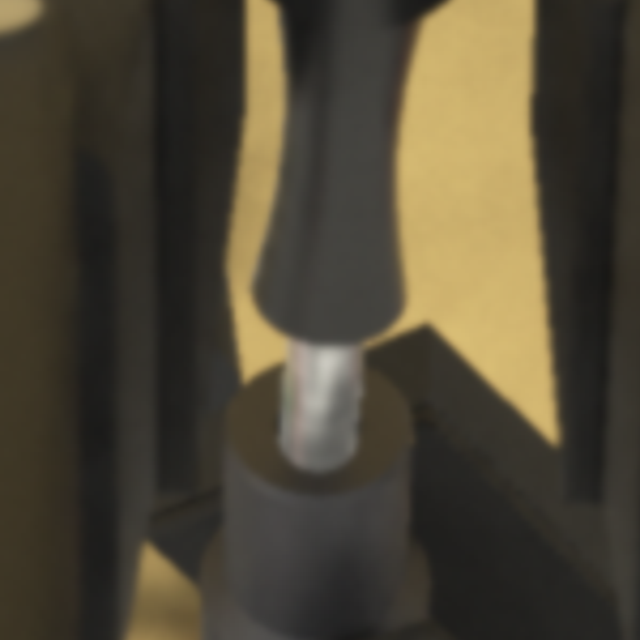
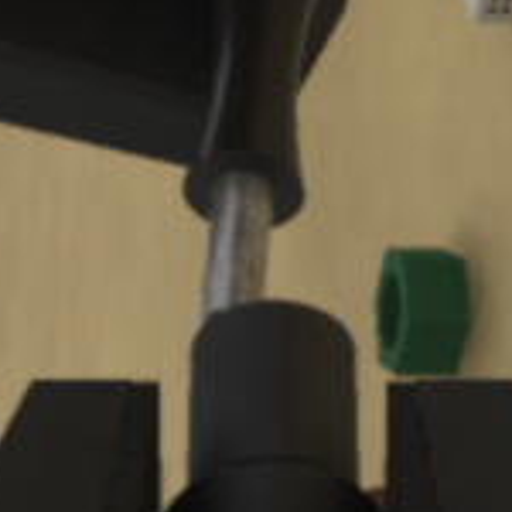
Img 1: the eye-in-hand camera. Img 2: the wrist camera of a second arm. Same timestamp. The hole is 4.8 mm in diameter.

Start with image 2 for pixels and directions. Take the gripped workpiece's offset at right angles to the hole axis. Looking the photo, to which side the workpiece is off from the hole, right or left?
Left
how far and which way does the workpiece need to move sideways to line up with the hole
3 mm right
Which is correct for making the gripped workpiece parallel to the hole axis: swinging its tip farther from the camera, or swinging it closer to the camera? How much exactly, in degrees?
closer, 2.2°
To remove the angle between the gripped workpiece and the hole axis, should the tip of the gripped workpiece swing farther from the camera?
no
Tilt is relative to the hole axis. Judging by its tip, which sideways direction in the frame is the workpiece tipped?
Left
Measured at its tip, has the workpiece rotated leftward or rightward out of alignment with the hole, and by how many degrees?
Leftward, 4.0°
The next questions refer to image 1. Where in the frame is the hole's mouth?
[318, 424]
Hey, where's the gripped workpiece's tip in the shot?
[317, 443]
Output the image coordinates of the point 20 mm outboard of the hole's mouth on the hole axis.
[323, 180]
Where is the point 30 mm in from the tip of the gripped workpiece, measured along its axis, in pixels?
[349, 28]
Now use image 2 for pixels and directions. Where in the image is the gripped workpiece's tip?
[229, 327]
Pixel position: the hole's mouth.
[273, 349]
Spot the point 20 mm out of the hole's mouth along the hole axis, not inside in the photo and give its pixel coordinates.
[273, 130]
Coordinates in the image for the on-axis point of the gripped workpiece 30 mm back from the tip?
[262, 4]
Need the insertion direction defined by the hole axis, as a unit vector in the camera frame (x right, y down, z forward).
[0.00, 0.79, -0.61]
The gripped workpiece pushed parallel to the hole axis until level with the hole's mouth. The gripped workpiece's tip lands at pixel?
[229, 349]
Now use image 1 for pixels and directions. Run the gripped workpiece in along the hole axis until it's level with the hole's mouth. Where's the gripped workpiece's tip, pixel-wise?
[317, 465]
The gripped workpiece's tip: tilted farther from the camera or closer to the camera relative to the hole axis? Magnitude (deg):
closer, 4.0°
